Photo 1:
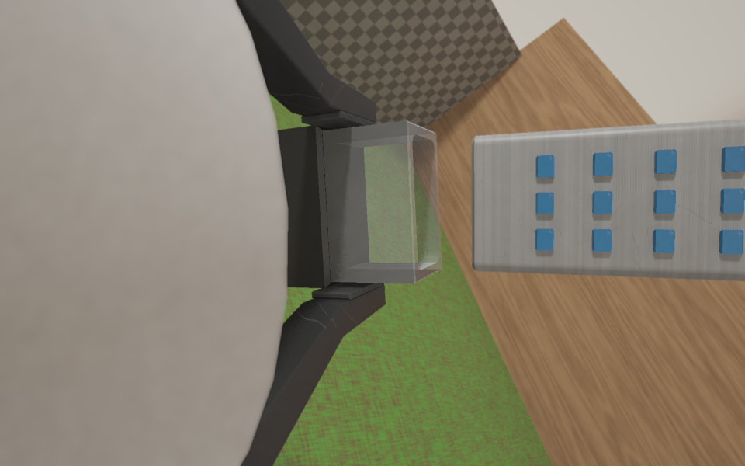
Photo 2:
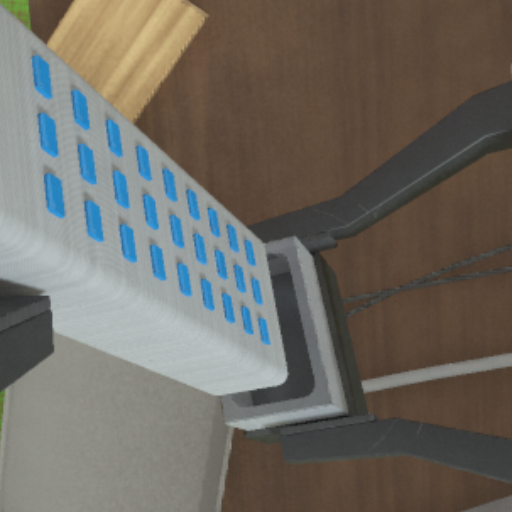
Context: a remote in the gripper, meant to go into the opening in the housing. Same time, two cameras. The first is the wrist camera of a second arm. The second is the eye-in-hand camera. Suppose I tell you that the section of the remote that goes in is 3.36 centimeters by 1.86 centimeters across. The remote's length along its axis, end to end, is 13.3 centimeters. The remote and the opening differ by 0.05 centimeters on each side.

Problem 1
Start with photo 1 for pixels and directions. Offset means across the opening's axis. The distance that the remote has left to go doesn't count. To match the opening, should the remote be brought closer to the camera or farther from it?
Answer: Closer

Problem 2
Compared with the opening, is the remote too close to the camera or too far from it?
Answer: Too far

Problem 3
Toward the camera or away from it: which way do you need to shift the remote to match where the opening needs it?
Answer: Toward

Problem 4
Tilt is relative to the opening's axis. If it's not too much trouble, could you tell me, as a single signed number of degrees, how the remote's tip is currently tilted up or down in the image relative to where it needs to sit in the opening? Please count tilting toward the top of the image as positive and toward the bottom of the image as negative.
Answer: +2.0°

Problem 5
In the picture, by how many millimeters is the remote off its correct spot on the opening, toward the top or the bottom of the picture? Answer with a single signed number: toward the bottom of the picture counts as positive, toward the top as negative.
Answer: +1.2 mm

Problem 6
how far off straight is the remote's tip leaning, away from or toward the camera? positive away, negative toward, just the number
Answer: -2.7°

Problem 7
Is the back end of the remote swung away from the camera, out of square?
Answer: Yes

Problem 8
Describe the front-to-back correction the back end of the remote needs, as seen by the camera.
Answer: Leaning toward the camera
